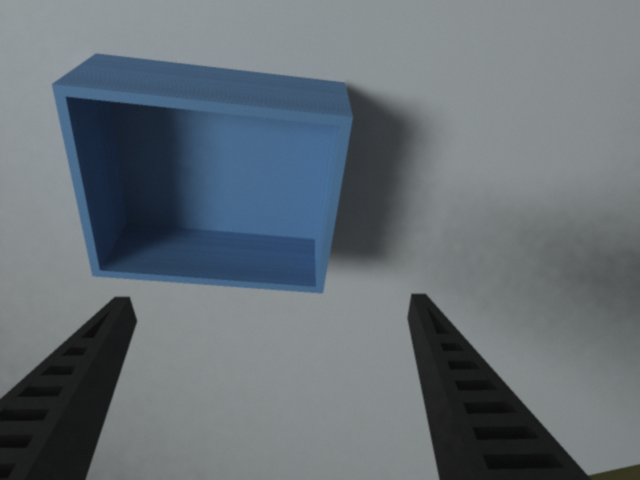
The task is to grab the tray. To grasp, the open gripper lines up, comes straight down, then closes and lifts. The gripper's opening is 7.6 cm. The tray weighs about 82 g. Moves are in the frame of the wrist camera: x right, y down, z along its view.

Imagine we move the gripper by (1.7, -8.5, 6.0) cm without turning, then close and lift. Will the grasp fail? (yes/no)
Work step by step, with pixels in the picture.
Open fingertips: (235, 77) and (422, 77)
Their height above the table: 2.1 cm
Way in: a finger hits the tray at (217, 101).
Answer: yes

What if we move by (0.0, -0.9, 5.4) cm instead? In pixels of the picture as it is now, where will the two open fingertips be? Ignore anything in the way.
(189, 265) and (382, 264)

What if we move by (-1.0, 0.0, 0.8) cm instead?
(110, 305) and (370, 302)

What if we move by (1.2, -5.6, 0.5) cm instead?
(181, 110) and (446, 110)

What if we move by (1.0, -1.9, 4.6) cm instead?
(210, 240) and (412, 239)
